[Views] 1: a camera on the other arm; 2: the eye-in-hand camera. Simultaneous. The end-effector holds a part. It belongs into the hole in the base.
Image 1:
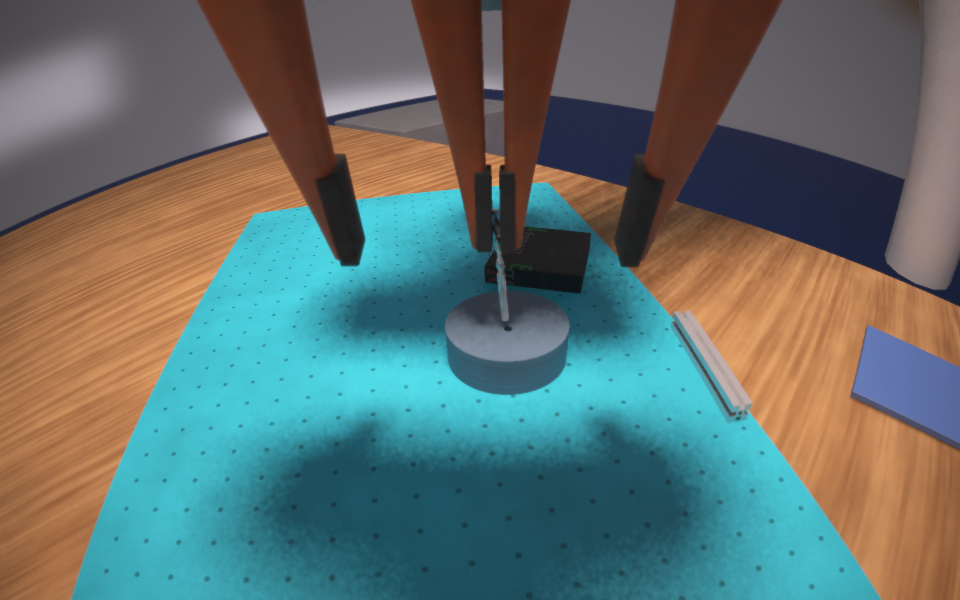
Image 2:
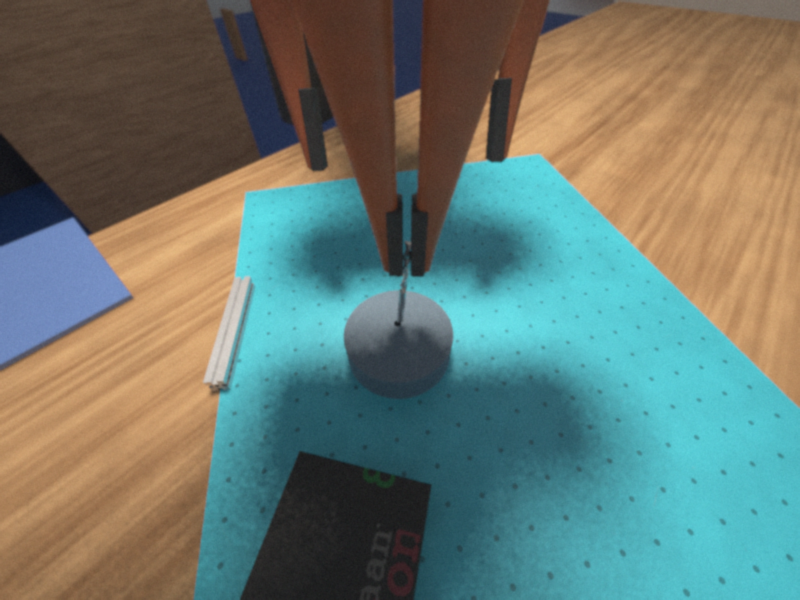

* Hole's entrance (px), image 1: (508, 328)
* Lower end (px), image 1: (505, 319)
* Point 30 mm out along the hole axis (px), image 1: (508, 271)
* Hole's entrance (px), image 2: (397, 323)
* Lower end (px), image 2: (399, 320)
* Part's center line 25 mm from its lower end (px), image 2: (403, 289)
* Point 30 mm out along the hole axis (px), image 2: (396, 286)
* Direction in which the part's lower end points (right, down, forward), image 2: [-0.06, 0.64, 0.77]
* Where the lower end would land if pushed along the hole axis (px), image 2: (400, 325)
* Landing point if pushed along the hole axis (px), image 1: (505, 327)
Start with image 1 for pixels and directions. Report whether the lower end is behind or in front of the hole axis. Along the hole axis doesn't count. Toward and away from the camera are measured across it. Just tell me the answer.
Behind
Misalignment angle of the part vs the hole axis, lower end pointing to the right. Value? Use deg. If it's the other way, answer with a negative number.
+4
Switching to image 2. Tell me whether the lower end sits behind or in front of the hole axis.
In front
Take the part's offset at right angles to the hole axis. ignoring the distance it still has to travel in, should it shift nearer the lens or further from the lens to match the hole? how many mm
further from the lens, 1.2 mm
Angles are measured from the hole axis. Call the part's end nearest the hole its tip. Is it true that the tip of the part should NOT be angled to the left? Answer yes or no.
yes
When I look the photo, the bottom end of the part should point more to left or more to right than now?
right
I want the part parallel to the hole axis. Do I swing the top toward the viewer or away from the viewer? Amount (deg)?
0°
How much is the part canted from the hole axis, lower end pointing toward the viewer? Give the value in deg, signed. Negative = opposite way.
0
